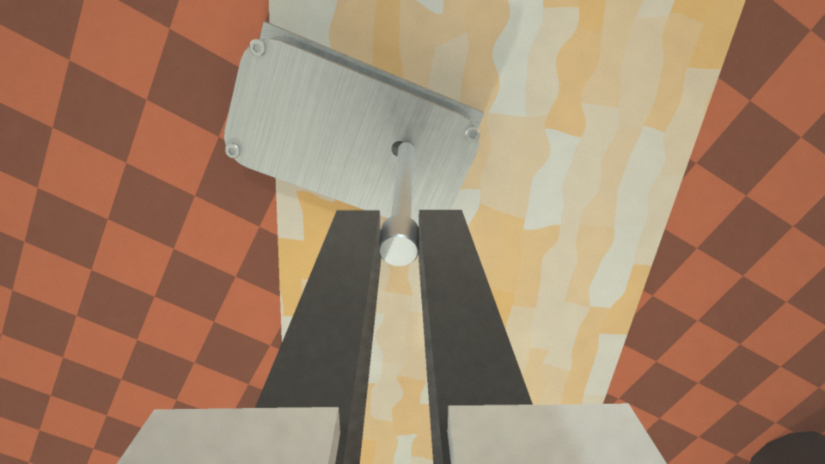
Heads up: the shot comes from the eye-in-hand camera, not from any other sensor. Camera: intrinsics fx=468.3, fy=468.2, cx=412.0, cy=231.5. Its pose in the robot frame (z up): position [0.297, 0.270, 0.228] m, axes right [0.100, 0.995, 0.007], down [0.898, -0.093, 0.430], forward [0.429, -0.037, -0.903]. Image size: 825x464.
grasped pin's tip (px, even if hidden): [406, 149]
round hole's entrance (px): [399, 148]
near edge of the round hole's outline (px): [399, 140]
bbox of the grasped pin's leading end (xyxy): [399, 143, 412, 155]
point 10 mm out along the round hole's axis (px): [398, 155]
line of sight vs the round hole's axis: 15°
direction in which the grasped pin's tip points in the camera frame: [0.02, -0.58, 0.81]
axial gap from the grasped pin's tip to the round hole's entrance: 1.6 mm
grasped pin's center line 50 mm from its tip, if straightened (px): [405, 189]
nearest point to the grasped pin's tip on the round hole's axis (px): [399, 149]
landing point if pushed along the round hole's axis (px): [406, 148]
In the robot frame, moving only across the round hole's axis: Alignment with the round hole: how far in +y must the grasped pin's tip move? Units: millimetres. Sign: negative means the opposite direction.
-2.9
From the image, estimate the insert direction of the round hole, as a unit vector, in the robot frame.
[0.00, 0.00, -1.00]
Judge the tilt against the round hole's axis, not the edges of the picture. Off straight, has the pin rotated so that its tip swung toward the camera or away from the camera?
Toward the camera
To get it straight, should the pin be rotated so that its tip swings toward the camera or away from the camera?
Away from the camera
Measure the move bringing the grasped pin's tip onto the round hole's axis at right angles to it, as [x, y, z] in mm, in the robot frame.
[0.0, -2.9, 0.0]
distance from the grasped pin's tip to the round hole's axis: 2.9 mm
